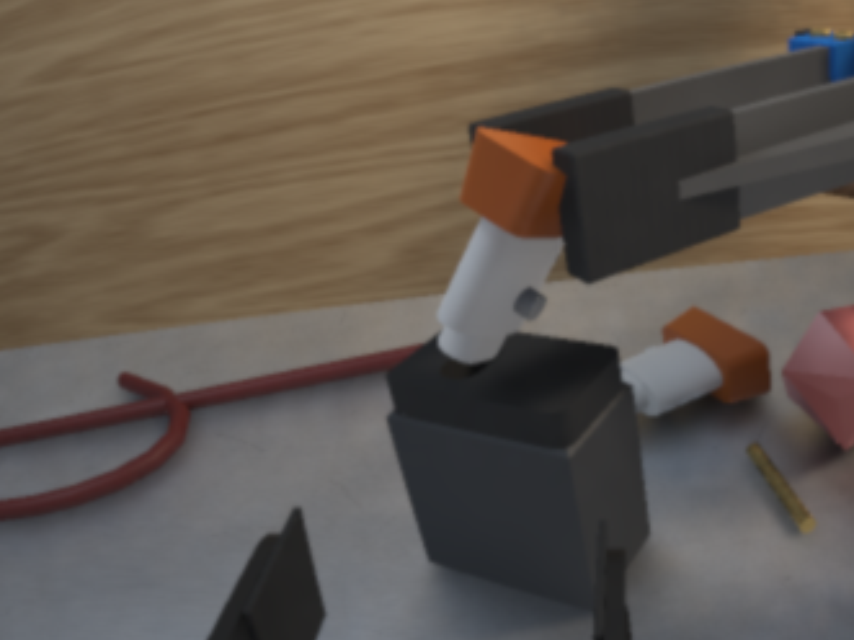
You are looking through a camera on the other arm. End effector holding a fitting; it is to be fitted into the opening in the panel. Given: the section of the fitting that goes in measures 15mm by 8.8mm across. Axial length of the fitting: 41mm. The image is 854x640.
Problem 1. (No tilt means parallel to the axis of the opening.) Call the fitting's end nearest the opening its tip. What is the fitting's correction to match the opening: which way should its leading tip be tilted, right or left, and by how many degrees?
Right, 34 degrees

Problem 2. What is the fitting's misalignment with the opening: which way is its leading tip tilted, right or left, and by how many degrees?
Left, 34 degrees

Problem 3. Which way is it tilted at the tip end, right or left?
left

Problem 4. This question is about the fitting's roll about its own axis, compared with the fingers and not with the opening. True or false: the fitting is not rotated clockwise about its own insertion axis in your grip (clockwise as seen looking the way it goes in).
True

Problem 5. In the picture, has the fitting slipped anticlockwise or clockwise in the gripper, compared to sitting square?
anticlockwise

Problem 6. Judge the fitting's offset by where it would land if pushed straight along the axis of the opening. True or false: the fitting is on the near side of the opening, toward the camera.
True
